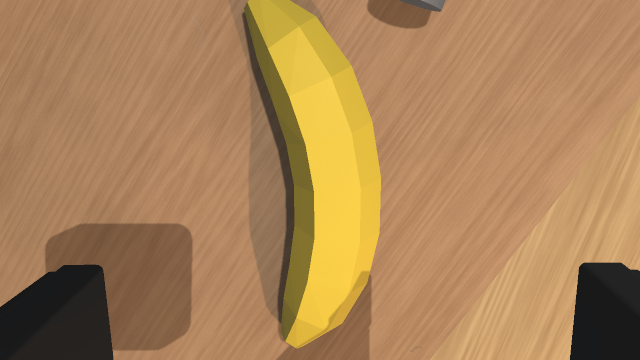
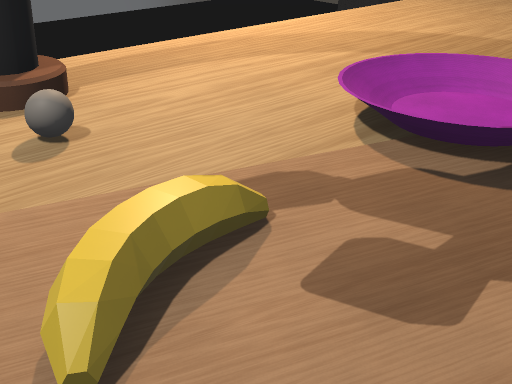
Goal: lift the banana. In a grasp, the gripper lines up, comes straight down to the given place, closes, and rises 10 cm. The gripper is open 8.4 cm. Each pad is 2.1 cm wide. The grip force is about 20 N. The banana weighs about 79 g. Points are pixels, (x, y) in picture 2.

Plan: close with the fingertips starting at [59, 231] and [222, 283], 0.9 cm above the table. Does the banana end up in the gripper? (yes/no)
yes
